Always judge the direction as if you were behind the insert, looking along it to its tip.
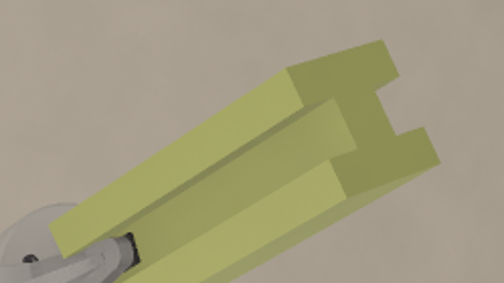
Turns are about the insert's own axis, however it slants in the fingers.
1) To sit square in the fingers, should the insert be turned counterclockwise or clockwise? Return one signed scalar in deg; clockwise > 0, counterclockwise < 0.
-11.4
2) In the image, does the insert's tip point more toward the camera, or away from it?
toward
